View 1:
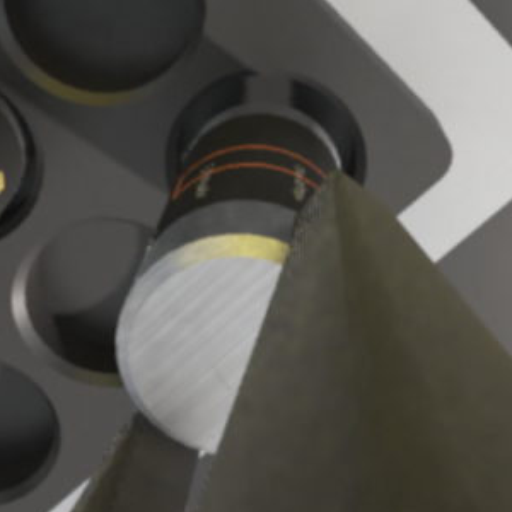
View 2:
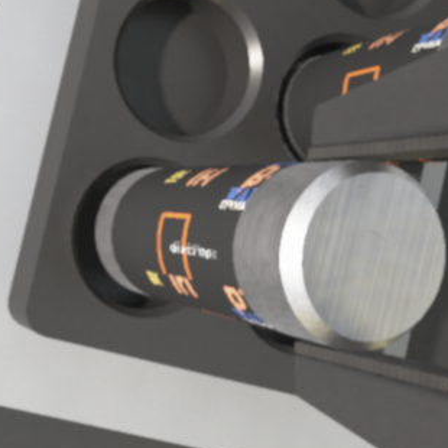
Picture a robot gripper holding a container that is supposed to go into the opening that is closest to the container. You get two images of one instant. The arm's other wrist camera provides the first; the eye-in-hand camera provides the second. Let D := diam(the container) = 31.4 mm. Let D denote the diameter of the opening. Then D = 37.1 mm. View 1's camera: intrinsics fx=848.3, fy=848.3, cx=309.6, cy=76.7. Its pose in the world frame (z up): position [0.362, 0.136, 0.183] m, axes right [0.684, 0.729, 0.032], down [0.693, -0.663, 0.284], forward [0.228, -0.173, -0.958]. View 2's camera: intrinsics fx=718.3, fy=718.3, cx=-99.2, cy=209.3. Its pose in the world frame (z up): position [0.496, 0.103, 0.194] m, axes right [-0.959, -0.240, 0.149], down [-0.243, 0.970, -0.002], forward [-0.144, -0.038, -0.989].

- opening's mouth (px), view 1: [266, 165]
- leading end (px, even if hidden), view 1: [263, 174]
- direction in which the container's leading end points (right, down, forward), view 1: [-0.01, -0.23, 0.97]
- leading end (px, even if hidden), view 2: [149, 230]
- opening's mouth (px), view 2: [148, 237]
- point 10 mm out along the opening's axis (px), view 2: [168, 238]
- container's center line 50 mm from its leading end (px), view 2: [295, 248]
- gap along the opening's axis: 1.0 mm
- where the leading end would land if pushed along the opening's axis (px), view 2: [147, 230]
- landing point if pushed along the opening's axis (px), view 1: [263, 172]
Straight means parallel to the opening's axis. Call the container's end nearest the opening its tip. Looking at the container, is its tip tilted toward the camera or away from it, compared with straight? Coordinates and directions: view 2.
toward
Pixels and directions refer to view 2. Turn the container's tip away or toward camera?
away
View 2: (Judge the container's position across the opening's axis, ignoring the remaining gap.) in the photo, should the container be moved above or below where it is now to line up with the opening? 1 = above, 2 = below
2
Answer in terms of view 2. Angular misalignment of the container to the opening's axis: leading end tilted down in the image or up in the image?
up
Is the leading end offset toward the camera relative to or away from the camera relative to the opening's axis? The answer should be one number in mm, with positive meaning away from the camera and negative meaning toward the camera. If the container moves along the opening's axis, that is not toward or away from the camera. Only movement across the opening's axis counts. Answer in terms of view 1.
+1.6
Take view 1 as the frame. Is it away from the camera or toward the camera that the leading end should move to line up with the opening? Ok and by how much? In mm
toward, 1.6 mm
